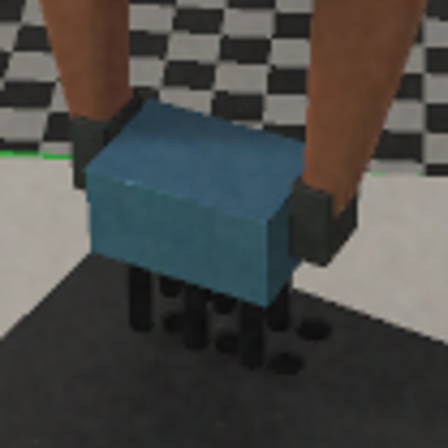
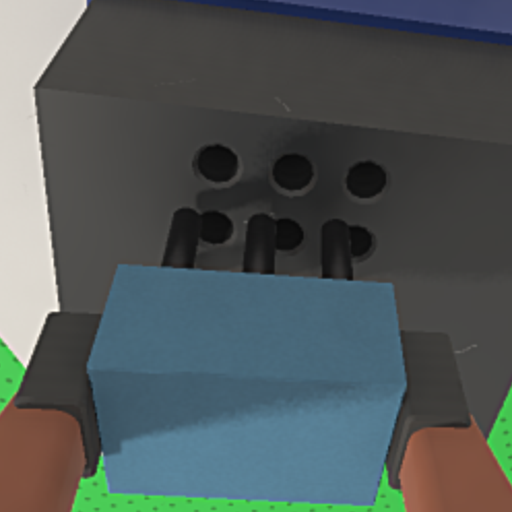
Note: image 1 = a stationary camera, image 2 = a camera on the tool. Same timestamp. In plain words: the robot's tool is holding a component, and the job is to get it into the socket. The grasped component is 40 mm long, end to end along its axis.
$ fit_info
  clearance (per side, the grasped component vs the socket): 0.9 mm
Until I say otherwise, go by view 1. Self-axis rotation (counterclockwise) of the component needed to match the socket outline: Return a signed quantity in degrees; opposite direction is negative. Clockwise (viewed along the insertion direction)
-2
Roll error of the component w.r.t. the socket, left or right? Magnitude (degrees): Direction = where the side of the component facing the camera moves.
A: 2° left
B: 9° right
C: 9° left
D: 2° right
D
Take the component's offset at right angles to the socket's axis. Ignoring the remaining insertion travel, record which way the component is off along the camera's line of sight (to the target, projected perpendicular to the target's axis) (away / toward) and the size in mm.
Toward, 4.8 mm
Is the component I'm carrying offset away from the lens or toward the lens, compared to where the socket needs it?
It's offset toward the lens.
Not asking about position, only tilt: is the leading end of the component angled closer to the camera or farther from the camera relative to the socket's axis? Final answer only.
farther
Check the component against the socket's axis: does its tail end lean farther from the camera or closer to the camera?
closer
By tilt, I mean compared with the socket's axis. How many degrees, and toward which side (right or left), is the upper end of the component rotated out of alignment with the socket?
2° to the left
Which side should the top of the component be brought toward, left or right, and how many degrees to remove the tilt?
Right, 2°
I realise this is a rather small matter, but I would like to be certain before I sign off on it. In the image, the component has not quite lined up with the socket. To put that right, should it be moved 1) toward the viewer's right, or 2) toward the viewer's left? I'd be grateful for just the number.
1
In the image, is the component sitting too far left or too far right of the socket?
Left
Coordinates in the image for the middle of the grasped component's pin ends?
[210, 324]
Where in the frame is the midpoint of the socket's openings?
[246, 325]
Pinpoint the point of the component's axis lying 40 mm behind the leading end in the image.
[206, 158]
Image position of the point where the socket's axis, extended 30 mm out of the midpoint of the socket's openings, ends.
[250, 201]
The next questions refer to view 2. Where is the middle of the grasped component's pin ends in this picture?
[260, 255]
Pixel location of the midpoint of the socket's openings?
[288, 207]
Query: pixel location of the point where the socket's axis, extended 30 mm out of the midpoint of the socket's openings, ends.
[289, 323]
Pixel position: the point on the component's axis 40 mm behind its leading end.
[245, 443]
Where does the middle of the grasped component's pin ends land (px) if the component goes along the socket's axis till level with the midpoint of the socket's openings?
[260, 242]
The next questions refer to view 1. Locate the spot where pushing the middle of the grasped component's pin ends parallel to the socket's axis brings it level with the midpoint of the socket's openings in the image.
[210, 339]
